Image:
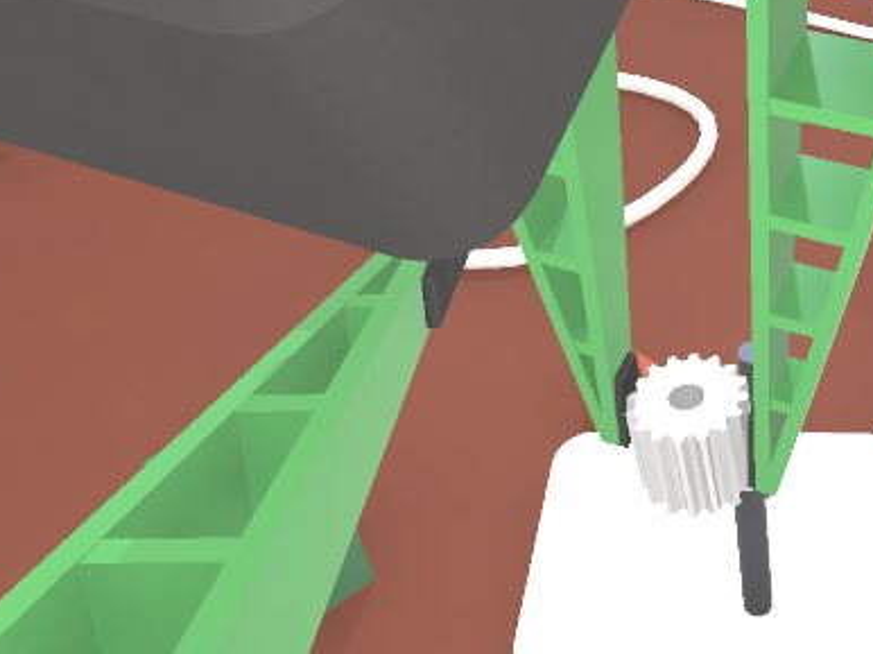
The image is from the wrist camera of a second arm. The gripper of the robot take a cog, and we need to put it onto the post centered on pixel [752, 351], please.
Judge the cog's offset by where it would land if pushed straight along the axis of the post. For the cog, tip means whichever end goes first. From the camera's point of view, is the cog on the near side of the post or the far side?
The near side.

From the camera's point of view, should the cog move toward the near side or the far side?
Toward the far side.

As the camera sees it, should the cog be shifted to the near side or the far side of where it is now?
the far side

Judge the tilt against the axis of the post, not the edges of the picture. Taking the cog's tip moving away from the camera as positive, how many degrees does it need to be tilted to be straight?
5°

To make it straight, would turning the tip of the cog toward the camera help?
No

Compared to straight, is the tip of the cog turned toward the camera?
Yes

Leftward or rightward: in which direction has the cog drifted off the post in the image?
Leftward

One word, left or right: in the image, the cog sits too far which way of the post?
left

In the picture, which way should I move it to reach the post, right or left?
right

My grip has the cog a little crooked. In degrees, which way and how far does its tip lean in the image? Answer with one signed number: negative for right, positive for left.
-3°

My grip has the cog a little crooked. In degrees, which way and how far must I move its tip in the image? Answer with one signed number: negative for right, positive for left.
3°

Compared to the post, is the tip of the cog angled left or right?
Right.
